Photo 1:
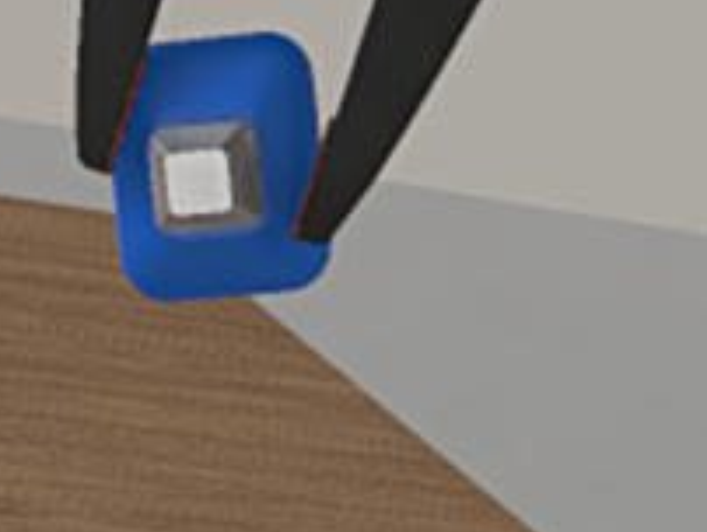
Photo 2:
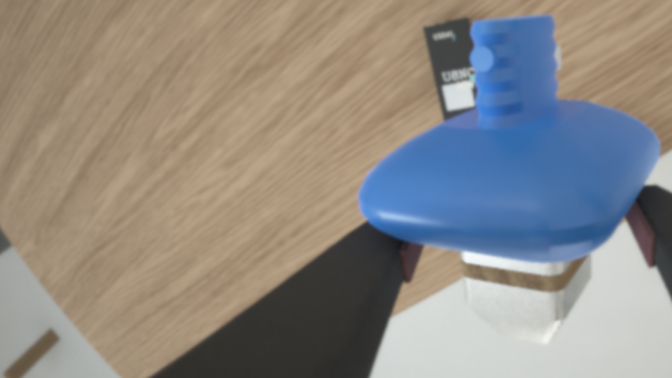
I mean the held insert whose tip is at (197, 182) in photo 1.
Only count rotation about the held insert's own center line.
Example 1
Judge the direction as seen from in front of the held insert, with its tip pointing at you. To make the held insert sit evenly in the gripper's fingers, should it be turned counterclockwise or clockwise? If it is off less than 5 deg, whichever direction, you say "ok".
clockwise
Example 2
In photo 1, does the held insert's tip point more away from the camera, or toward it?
toward
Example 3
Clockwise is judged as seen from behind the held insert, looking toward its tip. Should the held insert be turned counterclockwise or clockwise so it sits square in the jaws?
counterclockwise
